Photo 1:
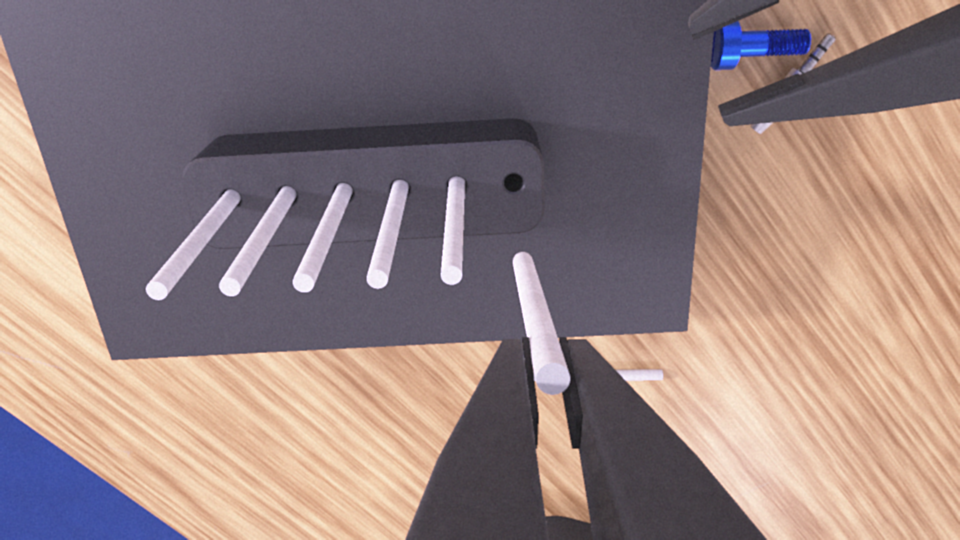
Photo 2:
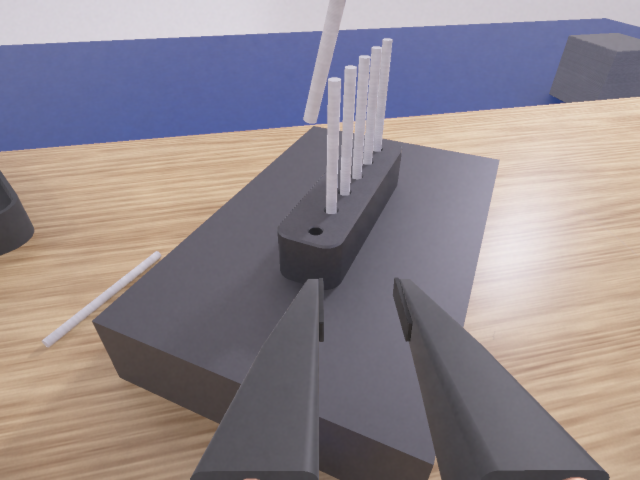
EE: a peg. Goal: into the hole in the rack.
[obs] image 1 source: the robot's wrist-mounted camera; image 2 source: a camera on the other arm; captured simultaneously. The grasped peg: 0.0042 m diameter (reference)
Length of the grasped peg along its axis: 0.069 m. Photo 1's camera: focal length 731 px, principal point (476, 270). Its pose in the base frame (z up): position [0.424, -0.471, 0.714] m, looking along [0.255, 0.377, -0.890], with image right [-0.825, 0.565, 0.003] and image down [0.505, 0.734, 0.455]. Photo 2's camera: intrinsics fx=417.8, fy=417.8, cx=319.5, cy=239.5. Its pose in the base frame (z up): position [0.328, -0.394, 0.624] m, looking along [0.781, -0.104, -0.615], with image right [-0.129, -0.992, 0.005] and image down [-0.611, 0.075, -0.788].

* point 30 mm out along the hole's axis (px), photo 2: (315, 158)
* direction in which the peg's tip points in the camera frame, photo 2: [-0.22, 0.70, 0.68]
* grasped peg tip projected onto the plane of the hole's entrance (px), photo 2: (311, 228)
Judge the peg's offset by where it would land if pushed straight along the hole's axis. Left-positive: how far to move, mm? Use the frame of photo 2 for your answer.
-1.8 mm
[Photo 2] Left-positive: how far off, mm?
1.8 mm
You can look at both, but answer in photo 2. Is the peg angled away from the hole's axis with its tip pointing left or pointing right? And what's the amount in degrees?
left, 13°
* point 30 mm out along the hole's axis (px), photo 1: (520, 228)
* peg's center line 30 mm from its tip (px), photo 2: (333, 20)
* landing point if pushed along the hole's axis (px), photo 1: (513, 190)
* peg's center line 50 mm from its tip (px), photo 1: (541, 333)
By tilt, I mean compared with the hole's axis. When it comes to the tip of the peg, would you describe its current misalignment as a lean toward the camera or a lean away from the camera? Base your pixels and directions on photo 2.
Away
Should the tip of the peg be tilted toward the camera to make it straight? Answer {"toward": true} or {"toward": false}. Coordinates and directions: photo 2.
{"toward": true}
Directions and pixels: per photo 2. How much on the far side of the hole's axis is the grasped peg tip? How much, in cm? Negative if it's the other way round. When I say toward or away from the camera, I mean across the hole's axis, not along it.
0.10
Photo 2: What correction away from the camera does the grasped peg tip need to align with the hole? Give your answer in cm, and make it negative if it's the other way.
-0.10
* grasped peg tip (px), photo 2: (309, 120)
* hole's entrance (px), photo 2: (315, 230)
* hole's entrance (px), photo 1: (513, 183)
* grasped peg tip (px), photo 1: (522, 261)
